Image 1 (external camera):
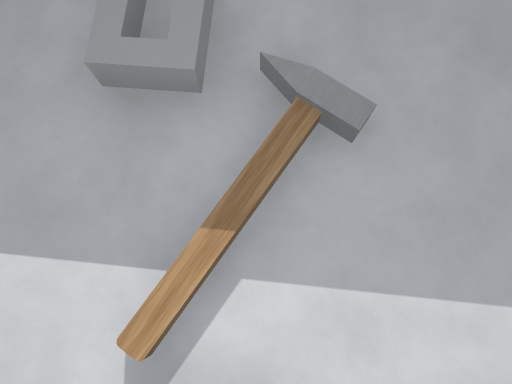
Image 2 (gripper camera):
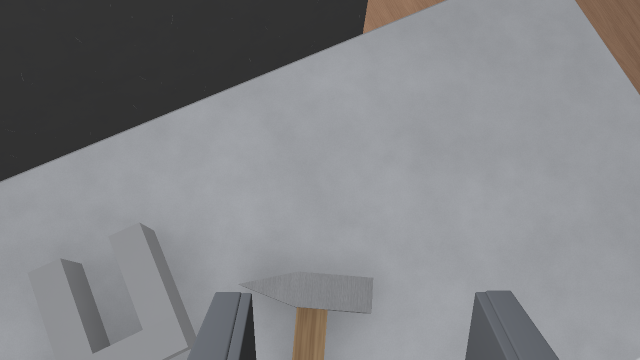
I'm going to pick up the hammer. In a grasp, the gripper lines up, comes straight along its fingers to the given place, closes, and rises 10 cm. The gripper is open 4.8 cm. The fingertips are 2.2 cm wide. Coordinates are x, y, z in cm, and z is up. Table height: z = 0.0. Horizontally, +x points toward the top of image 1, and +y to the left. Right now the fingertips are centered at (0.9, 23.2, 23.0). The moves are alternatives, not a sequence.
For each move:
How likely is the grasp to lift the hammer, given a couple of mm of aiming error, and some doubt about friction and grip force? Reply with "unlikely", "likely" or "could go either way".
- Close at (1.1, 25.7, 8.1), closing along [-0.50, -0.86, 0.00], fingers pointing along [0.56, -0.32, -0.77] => unlikely
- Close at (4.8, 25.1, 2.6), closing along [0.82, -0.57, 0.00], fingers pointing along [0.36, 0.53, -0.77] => could go either way
